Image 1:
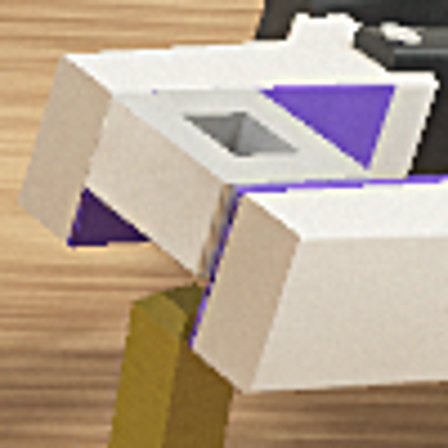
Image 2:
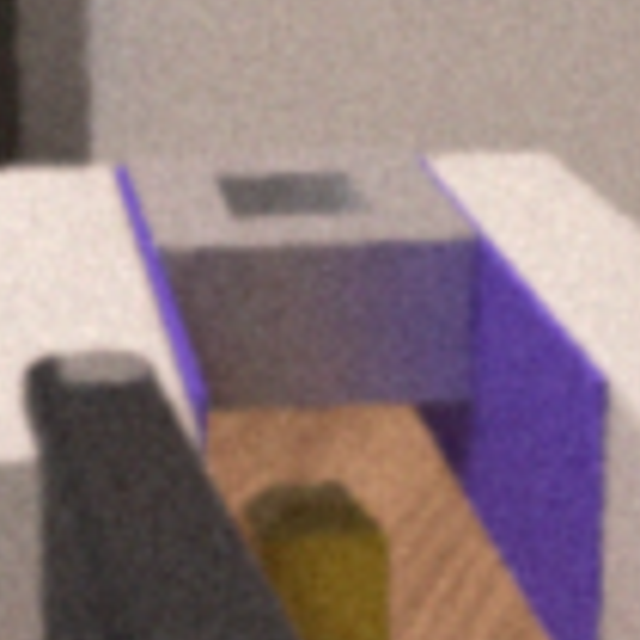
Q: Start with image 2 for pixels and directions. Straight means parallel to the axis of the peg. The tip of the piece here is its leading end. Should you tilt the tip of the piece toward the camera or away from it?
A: toward
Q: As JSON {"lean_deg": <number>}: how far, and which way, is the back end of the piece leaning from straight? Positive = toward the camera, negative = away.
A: {"lean_deg": 9}
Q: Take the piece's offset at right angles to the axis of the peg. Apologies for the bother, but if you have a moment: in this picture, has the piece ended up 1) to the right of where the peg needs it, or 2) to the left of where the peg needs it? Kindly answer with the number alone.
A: 2
